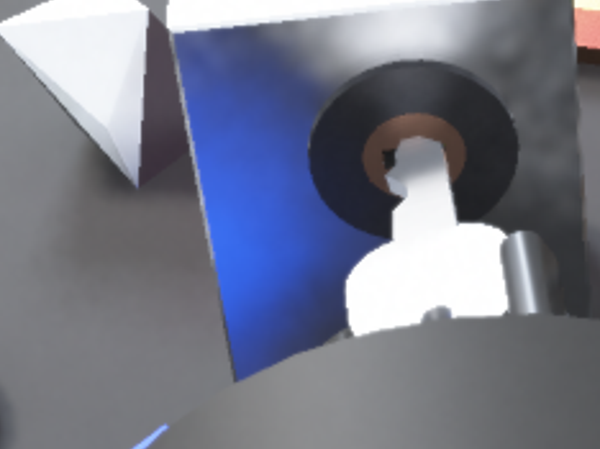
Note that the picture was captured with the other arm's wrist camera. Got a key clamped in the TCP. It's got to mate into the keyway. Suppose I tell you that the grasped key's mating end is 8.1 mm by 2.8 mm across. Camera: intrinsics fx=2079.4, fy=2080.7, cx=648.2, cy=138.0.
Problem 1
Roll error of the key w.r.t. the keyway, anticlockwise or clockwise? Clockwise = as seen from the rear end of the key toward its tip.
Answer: Anticlockwise
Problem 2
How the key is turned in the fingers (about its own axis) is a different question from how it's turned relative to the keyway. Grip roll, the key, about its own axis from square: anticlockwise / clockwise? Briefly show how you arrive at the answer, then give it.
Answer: Across its tip, its midline runs from x=403, y=148 to x=421, y=144
Square in the fingers, that would run from x=405, y=150 to x=420, y=141
So it's rolled about 19° clockwise
=> Clockwise
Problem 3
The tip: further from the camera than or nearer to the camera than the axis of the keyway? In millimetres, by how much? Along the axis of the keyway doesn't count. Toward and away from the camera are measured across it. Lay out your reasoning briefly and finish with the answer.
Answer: Tip at x=412, y=146, keyway at x=414, y=156
Gap along the axis ≈ 2.2 mm
Pushed straight in, it lands at x=411, y=137
Its miss has a component of 19.3 px nearer to the camera
Scale that way ≈ 6.05 px/mm
Offset = 19.3 / 6.05 = 3.2 mm
=> Nearer, 3.2 mm
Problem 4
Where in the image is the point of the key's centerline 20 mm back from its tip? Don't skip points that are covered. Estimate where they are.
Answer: x=426, y=233
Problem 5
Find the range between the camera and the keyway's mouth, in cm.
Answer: 28.8 cm
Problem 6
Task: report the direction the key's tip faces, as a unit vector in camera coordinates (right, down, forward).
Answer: [-0.18, -0.55, 0.81]
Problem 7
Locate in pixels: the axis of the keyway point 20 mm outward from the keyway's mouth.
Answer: x=424, y=243
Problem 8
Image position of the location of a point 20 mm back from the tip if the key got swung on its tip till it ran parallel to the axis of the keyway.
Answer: x=422, y=233
